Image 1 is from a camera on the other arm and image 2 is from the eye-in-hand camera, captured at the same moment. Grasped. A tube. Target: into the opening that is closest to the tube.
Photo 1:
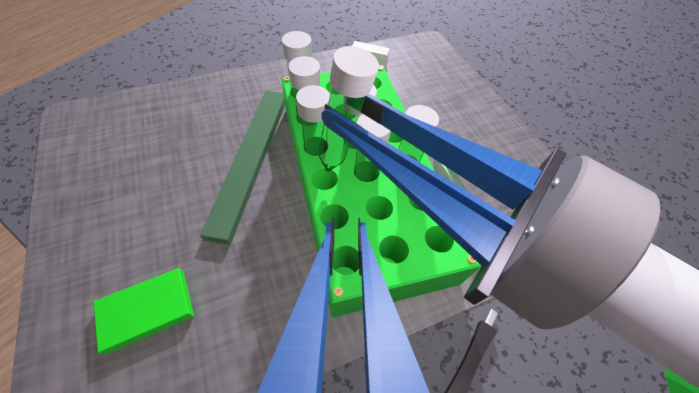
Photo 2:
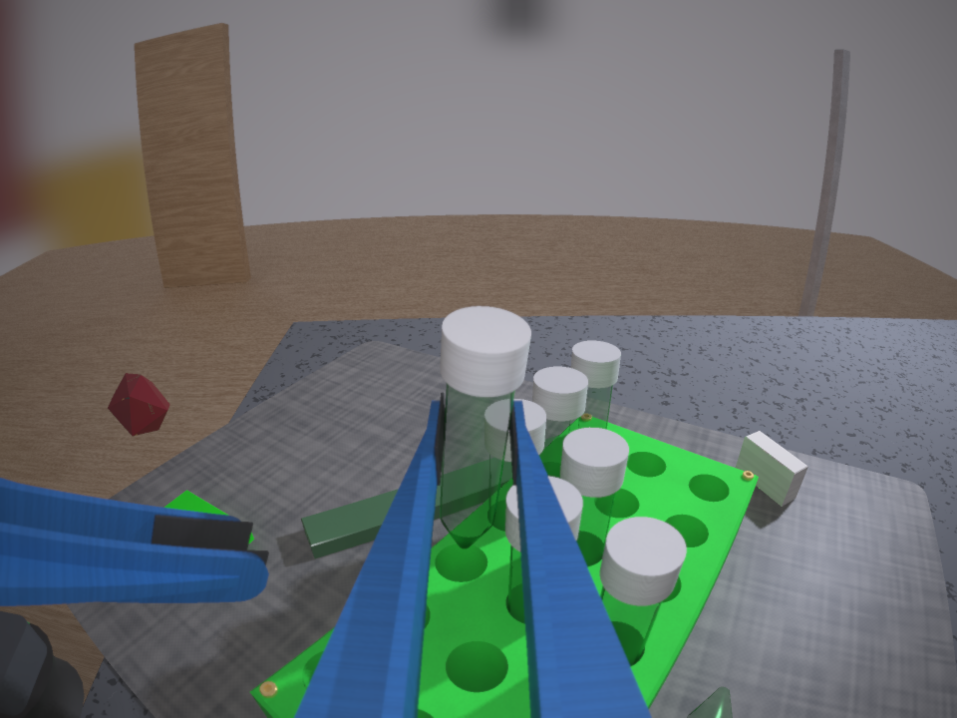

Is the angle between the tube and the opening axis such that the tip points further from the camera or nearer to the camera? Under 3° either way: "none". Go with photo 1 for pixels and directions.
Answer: none

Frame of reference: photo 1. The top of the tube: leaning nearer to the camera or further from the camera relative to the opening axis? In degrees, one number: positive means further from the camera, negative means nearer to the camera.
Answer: -1
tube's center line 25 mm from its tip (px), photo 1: [333, 148]
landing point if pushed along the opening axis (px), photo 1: [328, 179]
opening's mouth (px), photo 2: [461, 562]
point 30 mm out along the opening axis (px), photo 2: [459, 508]
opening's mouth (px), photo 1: [324, 178]

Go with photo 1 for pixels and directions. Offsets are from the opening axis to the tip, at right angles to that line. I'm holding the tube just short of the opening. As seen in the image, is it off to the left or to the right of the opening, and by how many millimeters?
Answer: To the right, 2.9 mm
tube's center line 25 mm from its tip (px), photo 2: [468, 502]

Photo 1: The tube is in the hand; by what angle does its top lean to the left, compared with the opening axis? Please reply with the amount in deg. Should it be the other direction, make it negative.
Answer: -9

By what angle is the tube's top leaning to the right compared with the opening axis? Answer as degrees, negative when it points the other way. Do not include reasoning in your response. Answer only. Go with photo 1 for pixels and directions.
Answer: 9
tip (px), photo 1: [328, 168]
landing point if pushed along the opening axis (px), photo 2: [465, 566]
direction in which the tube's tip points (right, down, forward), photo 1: [-0.21, 0.51, 0.83]
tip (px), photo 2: [464, 543]

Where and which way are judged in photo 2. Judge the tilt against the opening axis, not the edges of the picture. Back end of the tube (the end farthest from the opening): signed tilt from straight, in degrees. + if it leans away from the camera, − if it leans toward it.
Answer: -8°

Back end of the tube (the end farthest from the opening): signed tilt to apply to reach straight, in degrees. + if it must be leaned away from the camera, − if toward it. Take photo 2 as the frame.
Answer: 8°
